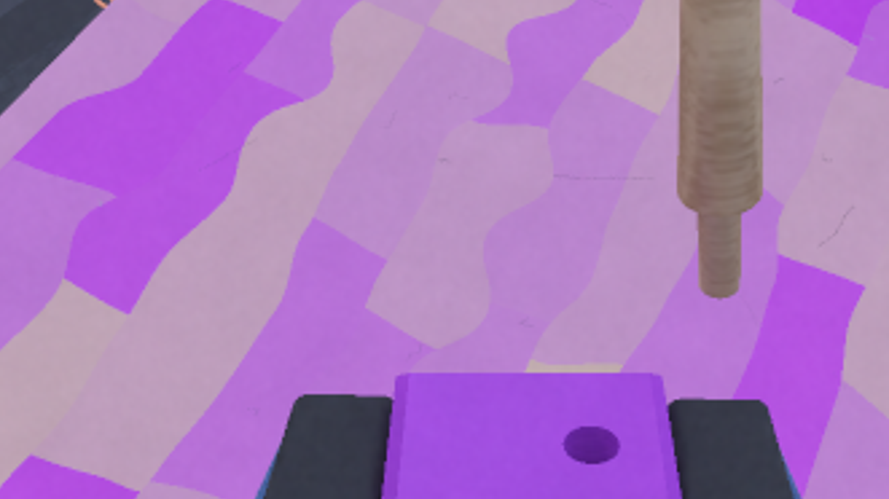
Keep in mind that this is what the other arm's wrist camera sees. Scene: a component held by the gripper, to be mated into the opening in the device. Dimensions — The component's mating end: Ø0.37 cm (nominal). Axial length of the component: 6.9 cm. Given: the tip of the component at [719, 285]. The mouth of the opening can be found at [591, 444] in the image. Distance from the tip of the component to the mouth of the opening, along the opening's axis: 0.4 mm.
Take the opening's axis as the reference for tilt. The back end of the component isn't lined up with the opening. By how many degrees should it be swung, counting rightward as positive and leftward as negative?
+4°
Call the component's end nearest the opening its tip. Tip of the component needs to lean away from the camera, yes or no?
No
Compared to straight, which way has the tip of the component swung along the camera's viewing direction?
Away from the camera
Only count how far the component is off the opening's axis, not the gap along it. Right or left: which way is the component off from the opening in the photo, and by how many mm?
Right, 9 mm
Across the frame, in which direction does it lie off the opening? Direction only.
right
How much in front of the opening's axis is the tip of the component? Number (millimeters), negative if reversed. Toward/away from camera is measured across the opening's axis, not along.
-22
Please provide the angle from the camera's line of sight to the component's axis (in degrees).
49
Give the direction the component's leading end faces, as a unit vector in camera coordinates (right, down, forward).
[0.06, 0.83, 0.56]
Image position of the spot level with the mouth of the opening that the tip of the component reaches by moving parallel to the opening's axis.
[718, 288]
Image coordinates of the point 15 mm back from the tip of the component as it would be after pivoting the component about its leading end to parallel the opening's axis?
[733, 133]
